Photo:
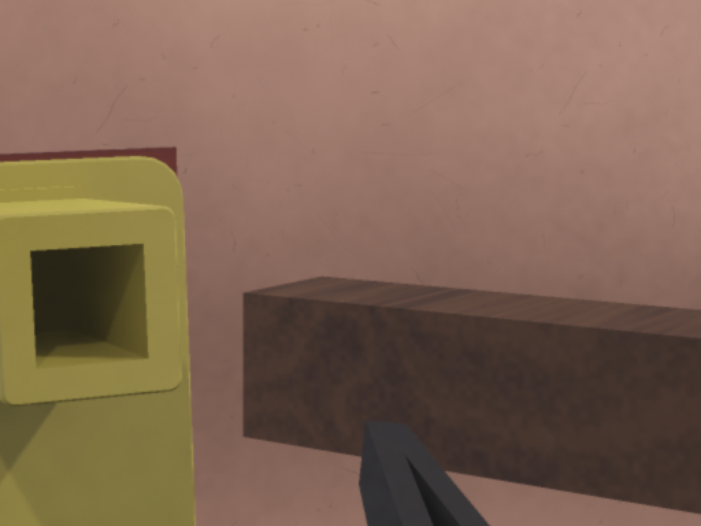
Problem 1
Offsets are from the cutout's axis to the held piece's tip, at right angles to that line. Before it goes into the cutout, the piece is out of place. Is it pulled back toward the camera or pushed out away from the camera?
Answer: Pushed out
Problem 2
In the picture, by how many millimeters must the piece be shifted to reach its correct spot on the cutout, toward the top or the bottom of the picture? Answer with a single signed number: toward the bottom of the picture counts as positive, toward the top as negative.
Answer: +1.3 mm
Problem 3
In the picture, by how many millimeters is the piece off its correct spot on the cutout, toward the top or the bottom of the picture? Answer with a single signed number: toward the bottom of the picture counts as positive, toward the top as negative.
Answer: -1.3 mm
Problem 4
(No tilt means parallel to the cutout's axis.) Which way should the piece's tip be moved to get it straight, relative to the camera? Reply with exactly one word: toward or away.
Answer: away
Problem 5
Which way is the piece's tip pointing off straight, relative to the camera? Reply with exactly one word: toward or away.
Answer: toward
